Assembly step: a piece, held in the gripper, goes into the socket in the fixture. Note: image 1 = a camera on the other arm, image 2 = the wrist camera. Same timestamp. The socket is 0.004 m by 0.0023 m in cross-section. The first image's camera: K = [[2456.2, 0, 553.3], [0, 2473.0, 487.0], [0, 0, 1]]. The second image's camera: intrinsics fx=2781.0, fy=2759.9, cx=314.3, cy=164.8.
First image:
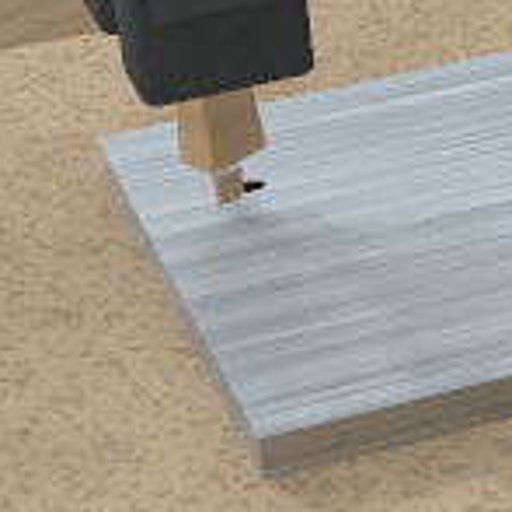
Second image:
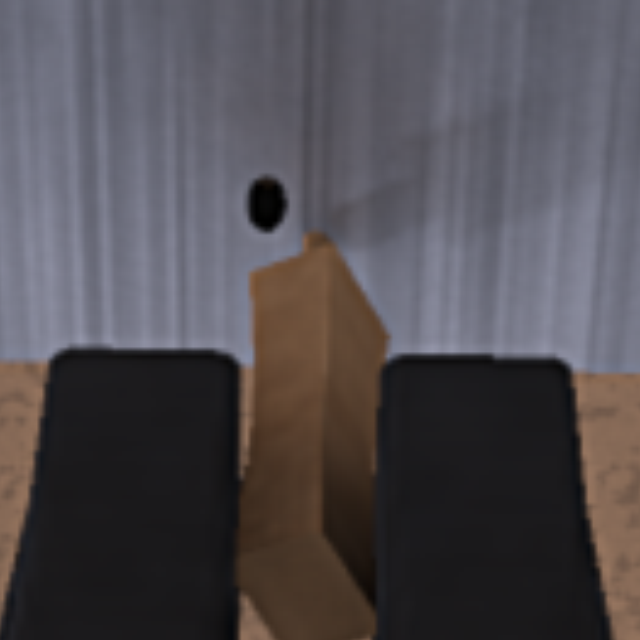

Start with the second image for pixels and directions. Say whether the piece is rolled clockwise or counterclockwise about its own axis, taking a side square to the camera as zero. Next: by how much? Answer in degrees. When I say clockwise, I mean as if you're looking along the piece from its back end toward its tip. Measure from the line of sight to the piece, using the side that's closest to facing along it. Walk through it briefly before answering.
Across its tip, its midline runs from (308,256) to (337,246)
Square to the camera, that would run from (306,250) to (338,252)
So it's rolled about 28° counterclockwise
Final answer: counterclockwise, 28°

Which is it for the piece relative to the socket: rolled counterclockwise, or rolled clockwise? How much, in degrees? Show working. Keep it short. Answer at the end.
Across its tip, its midline runs from (308,256) to (337,246)
Matched to the socket, that would run from (306,251) to (338,252)
So it's rolled about 27° counterclockwise
Final answer: counterclockwise, 27°

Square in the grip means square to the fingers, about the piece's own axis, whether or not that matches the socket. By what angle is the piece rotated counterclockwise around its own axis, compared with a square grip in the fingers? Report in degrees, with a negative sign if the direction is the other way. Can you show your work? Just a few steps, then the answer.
Across its tip, its midline runs from (308,256) to (337,246)
Square in the fingers, that would run from (306,251) to (338,252)
So it's rolled about 27° counterclockwise
Final answer: 27

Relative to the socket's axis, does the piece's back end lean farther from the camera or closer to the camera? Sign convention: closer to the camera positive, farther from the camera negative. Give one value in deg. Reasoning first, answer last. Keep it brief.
If it were straight, the piece would be seen about 36° from end-on
It's seen about 38° from end-on
Its back end leans 38 - 36 = 2° farther from the camera, so its tip points closer to the camera
Final answer: -2

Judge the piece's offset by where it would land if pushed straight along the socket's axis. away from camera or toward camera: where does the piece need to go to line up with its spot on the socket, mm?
toward camera, 2.6 mm

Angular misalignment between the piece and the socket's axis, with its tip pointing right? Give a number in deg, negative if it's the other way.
1

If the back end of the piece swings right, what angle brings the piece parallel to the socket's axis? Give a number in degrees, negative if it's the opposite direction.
1
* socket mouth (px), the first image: (247,187)
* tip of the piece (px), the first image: (231,197)
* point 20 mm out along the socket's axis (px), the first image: (226,17)
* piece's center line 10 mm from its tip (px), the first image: (216,113)
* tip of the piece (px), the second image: (322,251)
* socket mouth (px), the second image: (266,204)
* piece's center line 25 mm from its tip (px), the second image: (308,539)
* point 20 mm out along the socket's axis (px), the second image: (257,414)
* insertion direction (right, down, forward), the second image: [0.01, -0.56, 0.83]
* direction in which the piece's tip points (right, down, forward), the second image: [0.03, -0.59, 0.81]
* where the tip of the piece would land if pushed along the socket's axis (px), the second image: (322,241)
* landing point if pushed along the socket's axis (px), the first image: (232,206)

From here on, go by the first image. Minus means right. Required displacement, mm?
-1.9 mm

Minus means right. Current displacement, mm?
1.9 mm
